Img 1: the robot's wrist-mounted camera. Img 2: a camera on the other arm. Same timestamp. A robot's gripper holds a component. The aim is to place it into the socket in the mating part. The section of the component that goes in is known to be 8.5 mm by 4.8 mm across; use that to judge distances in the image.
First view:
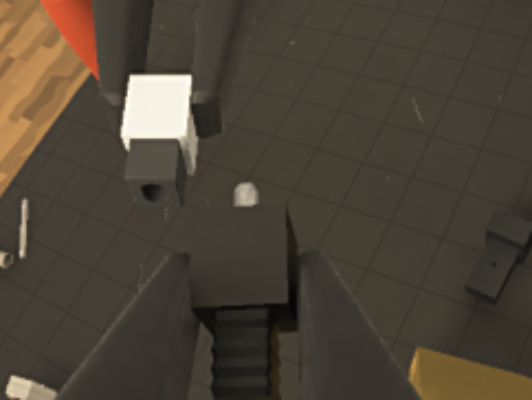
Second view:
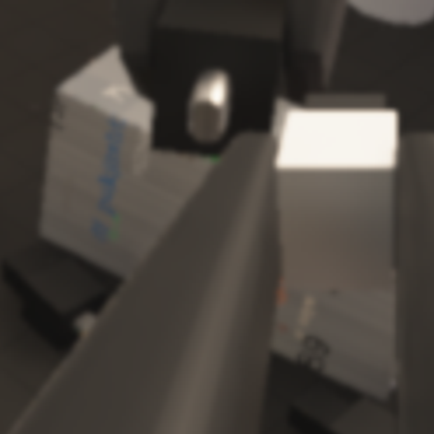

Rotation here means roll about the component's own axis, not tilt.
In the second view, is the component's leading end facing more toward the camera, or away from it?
toward

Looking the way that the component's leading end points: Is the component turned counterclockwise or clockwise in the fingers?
counterclockwise

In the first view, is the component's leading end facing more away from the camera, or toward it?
away

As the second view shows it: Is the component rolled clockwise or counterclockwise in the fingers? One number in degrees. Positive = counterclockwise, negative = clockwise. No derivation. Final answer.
-8
